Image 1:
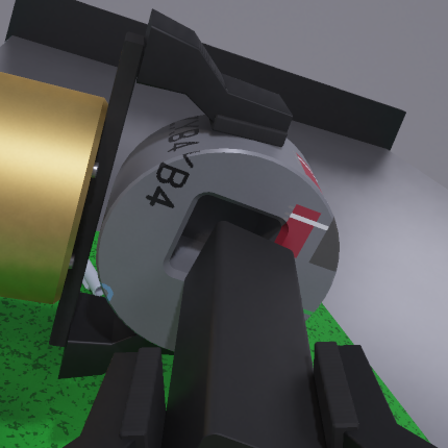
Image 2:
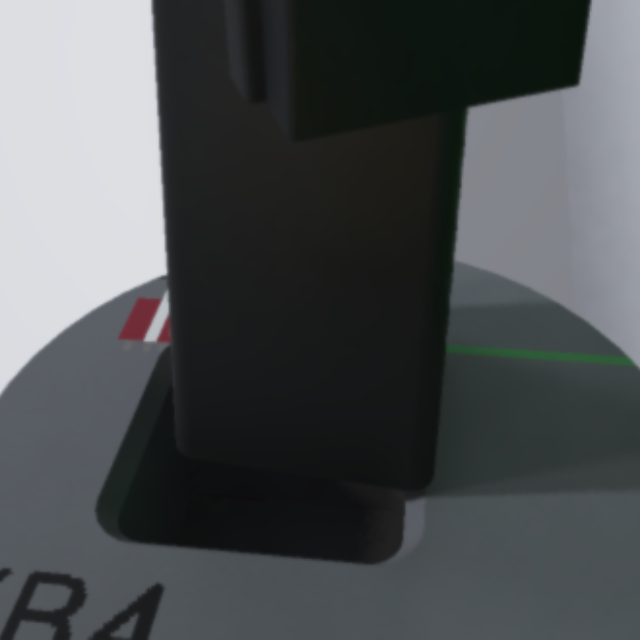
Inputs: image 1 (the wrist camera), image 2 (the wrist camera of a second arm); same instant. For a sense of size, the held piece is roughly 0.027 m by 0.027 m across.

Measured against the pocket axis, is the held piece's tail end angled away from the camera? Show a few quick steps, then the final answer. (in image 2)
Tip at (321, 382)
30 mm back along its center line: (327, 153)
If it were straight, that would be at (318, 143)
The difference has a component of 10.0 px towards the camera
At about 4.43 px/mm, that's 10.0 / 4.43 = 2.3 mm
Its tail end leans asin(2.3 / 30) = 4° that way, so its tip points away from the camera
So: no

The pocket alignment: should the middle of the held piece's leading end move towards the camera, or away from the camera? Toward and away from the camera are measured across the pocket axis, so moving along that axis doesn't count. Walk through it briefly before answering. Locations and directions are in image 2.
Image 2: tip at (321, 382), pocket at (276, 432)
Image 1: tip at (238, 268), pocket at (225, 247)
Let g be the gap along the axis, d the offset away from image 2's camera, and s the offset to the right in image 2
s ≈ 5.1 mm
In image 2 it looks 5.1 mm out along the axis: 0.75 g + 0.66 d - 0.02 s = 5.1
In image 1 it looks 3.3 mm across the axis (right is positive): 0.94 d - 0.35 s = 3.3
Solving: g = 2.2 mm, d = 5.4 mm
So: towards

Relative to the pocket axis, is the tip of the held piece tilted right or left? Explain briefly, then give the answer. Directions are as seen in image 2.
Tip at (321, 382)
30 mm back along its center line: (327, 153)
If it were straight, that would be at (318, 143)
The difference has a component of 7.8 px right
At about 9.86 px/mm, that's 7.8 / 9.86 = 0.8 mm
Its tail end leans asin(0.8 / 30) = 2° that way, so its tip points left
So: left

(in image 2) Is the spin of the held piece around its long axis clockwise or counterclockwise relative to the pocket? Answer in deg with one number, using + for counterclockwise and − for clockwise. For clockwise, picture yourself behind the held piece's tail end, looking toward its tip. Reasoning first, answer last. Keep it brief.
Across its tip, its midline runs from (205, 366) to (441, 398)
Matched to the pocket, that would run from (204, 369) to (441, 394)
So it's rolled about 3° clockwise
So: -3

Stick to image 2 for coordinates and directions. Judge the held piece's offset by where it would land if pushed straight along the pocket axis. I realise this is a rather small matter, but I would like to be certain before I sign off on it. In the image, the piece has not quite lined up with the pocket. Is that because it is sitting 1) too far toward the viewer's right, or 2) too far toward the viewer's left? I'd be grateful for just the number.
1

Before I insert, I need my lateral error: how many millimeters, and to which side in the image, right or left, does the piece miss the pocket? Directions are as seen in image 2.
5.1 mm, right

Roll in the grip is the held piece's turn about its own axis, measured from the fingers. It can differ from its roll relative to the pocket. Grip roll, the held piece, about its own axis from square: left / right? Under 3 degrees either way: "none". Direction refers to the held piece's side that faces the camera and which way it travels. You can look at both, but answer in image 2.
left

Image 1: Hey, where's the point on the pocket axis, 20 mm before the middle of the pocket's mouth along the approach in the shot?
(230, 286)

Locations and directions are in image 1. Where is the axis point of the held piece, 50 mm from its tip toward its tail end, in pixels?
(239, 394)

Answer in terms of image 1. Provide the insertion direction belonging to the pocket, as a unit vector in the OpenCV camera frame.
[-0.10, -0.36, 0.93]

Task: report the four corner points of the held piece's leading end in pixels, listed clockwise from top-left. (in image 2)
(234, 292), (449, 319), (432, 496), (170, 456)

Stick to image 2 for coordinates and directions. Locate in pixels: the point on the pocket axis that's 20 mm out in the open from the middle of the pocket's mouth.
(271, 276)

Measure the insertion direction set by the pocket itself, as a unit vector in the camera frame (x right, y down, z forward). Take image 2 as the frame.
[0.01, 0.93, 0.37]

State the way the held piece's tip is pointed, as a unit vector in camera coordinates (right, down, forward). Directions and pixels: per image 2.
[-0.02, 0.90, 0.43]

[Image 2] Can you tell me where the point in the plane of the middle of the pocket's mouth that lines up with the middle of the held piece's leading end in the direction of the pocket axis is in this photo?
(321, 397)

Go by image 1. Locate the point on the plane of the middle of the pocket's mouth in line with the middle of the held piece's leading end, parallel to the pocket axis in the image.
(238, 264)
